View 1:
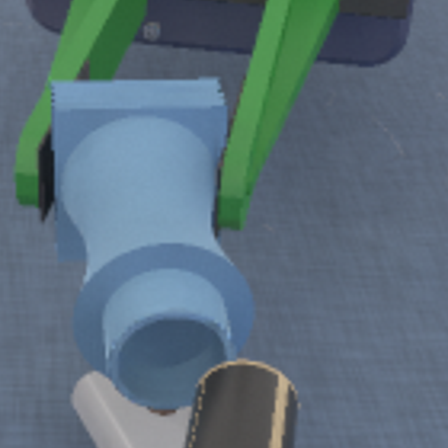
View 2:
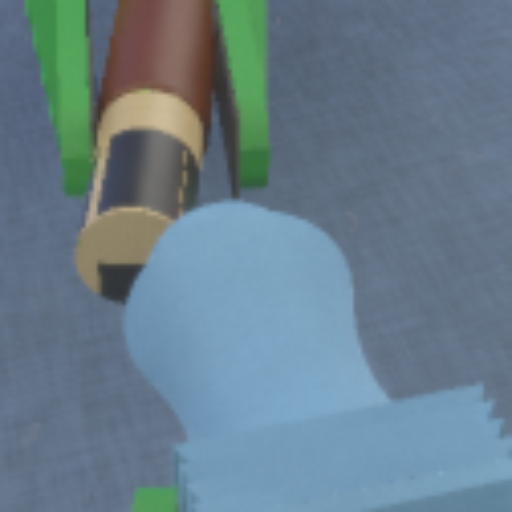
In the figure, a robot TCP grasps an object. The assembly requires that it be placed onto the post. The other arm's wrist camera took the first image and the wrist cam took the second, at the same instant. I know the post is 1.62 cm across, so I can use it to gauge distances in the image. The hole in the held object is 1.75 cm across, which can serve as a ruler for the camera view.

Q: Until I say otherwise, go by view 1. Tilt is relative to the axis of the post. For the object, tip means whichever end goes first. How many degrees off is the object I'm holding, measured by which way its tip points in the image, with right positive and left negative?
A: 15.1°
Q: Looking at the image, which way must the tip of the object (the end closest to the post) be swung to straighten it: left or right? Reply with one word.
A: left
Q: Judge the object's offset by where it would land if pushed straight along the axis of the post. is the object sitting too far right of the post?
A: no
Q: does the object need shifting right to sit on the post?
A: yes
